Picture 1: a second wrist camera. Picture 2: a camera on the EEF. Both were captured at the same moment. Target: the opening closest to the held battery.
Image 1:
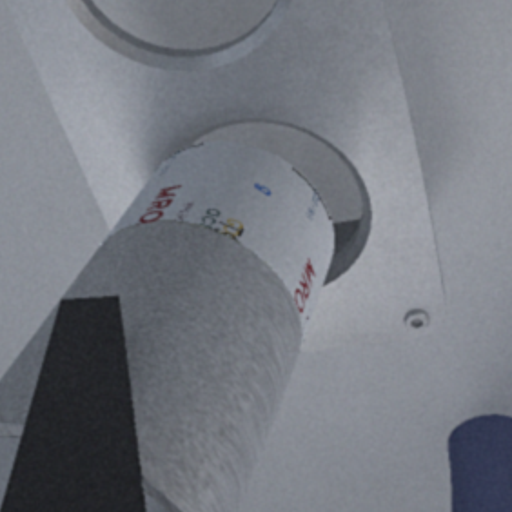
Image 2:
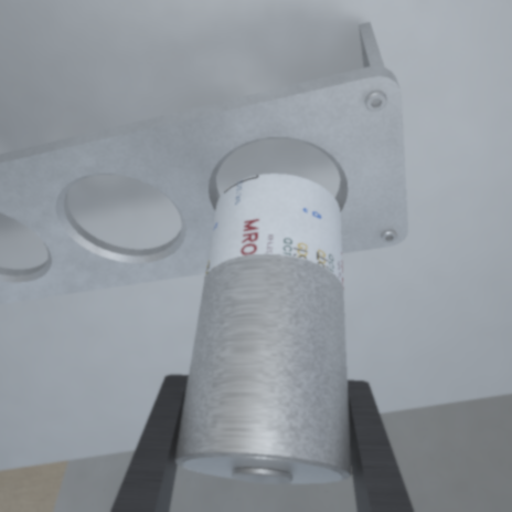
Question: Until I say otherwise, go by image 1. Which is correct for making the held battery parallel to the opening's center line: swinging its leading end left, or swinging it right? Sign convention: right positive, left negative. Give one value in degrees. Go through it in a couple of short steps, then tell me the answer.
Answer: Leading end at [236, 228]
30 mm back along its center line: [172, 349]
If it were straight, that would be at [198, 359]
The difference has a component of 28.0 px left
At about 7.29 px/mm, that's 28.0 / 7.29 = 3.8 mm
Its tail end leans asin(3.8 / 30) = 7° that way, so its leading end points right
Answer: -7
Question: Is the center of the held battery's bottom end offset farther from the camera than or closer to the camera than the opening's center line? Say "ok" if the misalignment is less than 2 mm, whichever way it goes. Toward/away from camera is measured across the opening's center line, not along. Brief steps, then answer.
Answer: Image 1: leading end at [236, 228], opening at [262, 214]
Image 2: leading end at [277, 215], opening at [277, 194]
Let g be the gap along the axis, d the offset away from image 1's camera, and s the offset to the right in image 1
s ≈ -3.6 mm
In image 1 it looks 3.1 mm out along the axis: 0.6 g + 0.8 d + 0.02 s = 3.1
In image 2 it looks 0.0 mm across the axis (right is positive): 0.97 d + 0.23 s = 0.0
Solving: g = 4.1 mm, d = 0.9 mm
Answer: ok
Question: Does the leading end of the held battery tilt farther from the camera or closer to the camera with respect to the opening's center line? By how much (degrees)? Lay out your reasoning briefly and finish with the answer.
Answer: If it were straight, the held battery would be seen about 39° from end-on
It's seen about 39° from end-on
Its tail end leans 39 - 39 = 0°
Answer: 0°
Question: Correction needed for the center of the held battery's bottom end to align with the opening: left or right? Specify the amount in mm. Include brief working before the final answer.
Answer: Leading end at [236, 228], opening at [262, 214]
Gap along the axis ≈ 4.0 mm
Pushed straight in, it lands at [240, 213]
Its miss has a component of 21.1 px left
Scale that way ≈ 5.9 px/mm
Offset = 21.1 / 5.9 = 3.6 mm
Answer: 3.6 mm right
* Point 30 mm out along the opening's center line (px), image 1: [230, 341]
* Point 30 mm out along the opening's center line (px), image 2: [276, 286]
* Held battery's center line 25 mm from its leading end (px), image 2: [272, 299]
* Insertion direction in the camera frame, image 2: [0.04, -0.74, 0.67]
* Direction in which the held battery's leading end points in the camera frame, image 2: [0.07, -0.81, 0.58]
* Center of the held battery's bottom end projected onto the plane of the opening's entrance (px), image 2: [277, 204]
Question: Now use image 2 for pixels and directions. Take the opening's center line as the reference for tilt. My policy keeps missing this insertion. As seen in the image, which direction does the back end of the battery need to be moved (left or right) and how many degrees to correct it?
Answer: Right, 2 degrees
